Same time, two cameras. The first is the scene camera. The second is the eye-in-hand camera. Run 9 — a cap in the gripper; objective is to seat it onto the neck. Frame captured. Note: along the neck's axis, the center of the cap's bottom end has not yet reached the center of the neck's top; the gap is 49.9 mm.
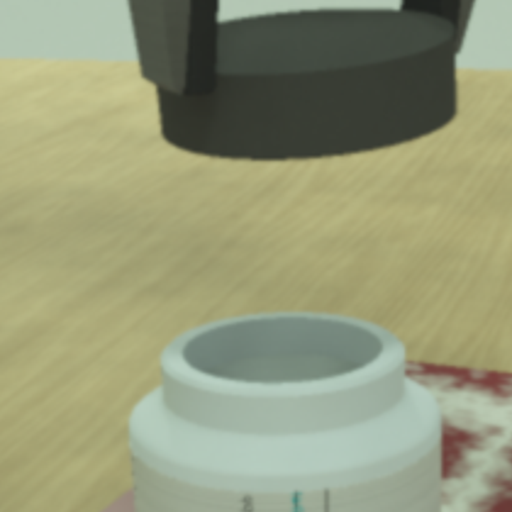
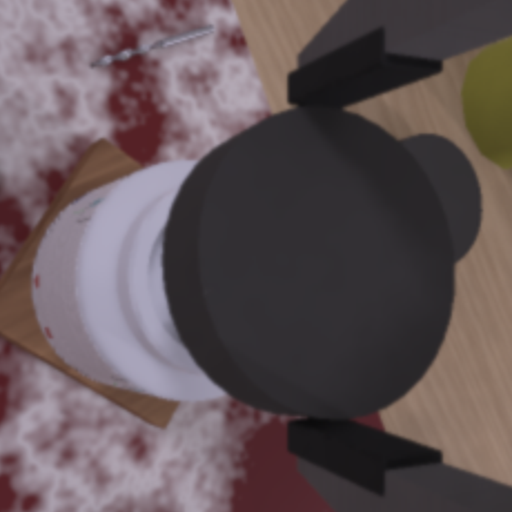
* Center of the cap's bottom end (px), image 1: [309, 119]
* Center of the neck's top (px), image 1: [282, 348]
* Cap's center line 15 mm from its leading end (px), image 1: [303, 41]
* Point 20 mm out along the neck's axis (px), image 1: [279, 257]
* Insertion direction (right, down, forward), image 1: [0.03, 0.90, 0.43]
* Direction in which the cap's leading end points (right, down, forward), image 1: [0.07, 0.88, 0.48]
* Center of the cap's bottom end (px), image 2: [294, 269]
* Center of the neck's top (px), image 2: [223, 277]
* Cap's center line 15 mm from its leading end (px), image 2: [338, 259]
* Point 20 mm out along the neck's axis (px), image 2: [261, 274]
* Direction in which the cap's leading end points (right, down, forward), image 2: [-0.52, 0.12, 0.85]
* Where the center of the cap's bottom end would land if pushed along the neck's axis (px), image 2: [189, 278]
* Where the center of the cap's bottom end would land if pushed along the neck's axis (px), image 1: [315, 358]
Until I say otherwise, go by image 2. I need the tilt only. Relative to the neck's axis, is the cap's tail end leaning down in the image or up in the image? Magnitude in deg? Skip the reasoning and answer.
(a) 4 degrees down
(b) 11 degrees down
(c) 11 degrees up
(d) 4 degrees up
d
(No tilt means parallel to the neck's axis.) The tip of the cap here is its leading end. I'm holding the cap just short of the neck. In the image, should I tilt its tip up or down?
Up
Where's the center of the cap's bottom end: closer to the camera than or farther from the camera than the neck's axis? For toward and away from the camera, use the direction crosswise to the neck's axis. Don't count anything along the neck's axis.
Closer
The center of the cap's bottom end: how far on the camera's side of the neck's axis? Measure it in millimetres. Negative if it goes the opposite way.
10
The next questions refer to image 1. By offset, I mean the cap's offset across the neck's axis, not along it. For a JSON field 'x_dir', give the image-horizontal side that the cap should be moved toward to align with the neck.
left
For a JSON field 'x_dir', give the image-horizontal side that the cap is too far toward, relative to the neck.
right
